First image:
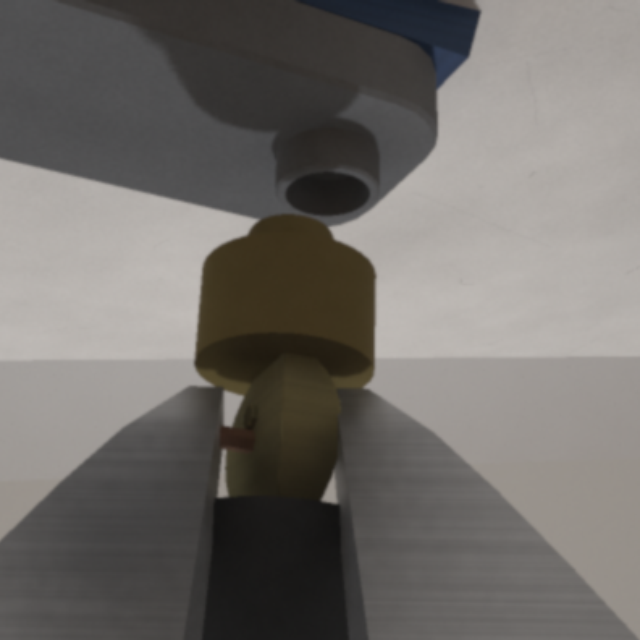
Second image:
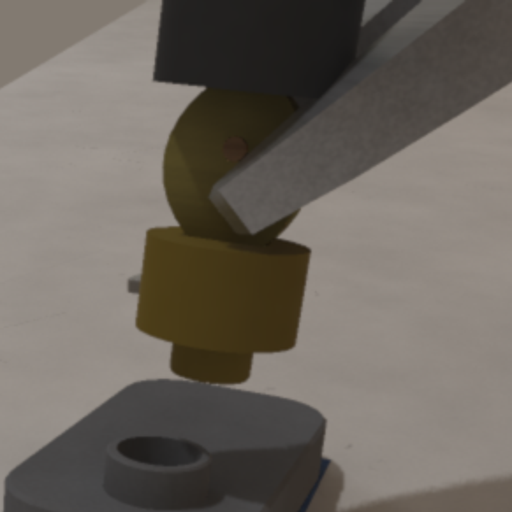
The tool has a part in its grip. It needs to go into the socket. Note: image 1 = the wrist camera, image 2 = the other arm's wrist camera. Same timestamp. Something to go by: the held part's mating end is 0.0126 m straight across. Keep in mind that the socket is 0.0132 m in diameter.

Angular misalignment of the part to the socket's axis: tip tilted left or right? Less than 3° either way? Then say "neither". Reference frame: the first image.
neither

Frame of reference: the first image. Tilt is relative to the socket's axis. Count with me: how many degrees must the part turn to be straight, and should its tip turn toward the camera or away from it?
2 degrees, toward the camera.

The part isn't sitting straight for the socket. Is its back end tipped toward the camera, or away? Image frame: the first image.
Toward

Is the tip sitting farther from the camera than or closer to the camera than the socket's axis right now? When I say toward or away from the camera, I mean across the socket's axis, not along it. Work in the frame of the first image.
Closer
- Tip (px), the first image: [290, 235]
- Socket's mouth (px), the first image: [327, 194]
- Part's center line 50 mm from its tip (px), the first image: [273, 583]
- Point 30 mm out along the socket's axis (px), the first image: [327, 377]
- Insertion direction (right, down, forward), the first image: [0.02, -0.95, 0.31]
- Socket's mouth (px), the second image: [159, 450]
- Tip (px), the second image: [209, 374]
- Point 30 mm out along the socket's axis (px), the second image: [179, 257]
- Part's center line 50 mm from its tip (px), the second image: [257, 35]
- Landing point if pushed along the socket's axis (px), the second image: [201, 440]
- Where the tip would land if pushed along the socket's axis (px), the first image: [291, 168]

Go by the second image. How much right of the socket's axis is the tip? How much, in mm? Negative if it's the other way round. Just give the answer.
6.3
